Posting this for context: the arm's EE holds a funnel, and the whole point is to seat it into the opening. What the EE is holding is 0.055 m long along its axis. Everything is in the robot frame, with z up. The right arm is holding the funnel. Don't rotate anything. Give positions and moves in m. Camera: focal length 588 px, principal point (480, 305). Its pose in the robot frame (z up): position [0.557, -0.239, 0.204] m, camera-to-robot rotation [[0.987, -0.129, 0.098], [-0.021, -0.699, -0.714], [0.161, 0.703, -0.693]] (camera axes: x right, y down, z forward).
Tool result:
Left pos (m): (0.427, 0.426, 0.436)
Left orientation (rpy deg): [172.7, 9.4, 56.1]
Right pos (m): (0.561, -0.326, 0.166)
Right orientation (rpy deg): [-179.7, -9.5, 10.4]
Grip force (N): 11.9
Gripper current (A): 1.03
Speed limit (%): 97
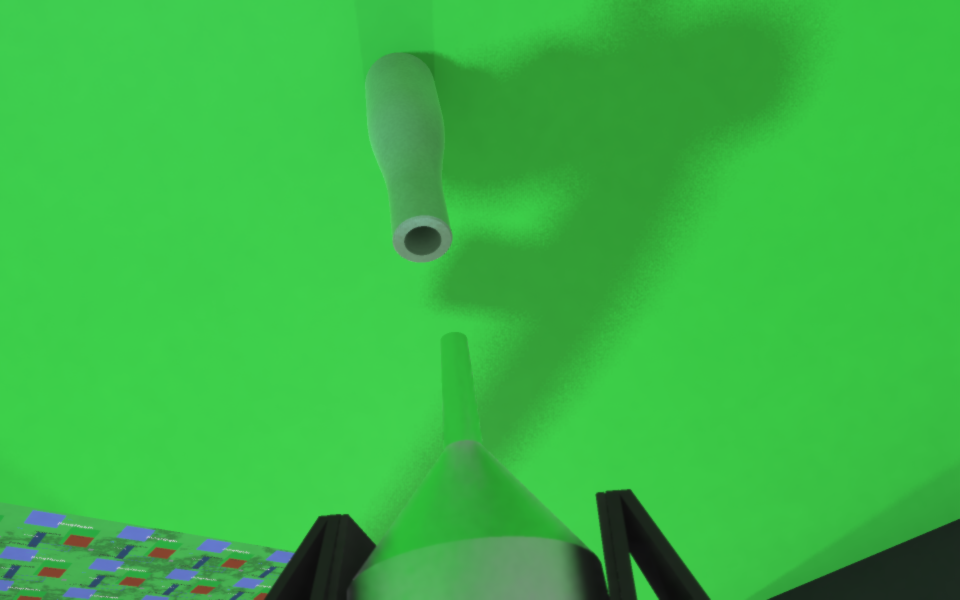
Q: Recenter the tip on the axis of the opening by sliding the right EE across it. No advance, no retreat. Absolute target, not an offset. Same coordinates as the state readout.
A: (0.558, -0.324, 0.166)

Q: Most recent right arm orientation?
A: [-179.7, -9.5, 10.4]
